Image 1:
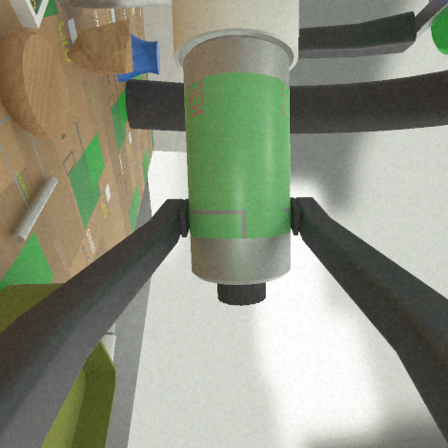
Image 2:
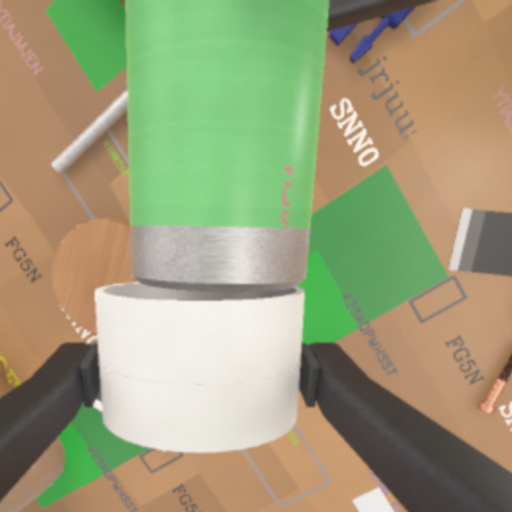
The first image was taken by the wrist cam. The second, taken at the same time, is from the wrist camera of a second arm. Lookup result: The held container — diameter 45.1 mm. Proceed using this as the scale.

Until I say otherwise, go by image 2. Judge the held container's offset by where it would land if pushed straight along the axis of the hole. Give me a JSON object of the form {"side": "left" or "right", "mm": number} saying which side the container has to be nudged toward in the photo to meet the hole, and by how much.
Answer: {"side": "left", "mm": 4.8}
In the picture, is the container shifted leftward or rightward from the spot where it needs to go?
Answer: It's shifted rightward.
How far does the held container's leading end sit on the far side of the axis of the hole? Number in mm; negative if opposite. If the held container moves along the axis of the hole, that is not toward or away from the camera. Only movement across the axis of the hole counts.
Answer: 0.2
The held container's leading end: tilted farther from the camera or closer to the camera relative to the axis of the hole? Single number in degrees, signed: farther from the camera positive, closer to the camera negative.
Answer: 1
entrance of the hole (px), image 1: [236, 62]
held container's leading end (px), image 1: [236, 61]
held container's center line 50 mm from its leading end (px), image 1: [238, 179]
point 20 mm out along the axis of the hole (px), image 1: [237, 109]
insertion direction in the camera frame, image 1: [-0.01, -0.99, -0.12]
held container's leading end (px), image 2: [217, 282]
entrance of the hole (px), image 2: [199, 288]
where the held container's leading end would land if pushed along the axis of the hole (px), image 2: [217, 288]
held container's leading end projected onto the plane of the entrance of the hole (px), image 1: [235, 57]
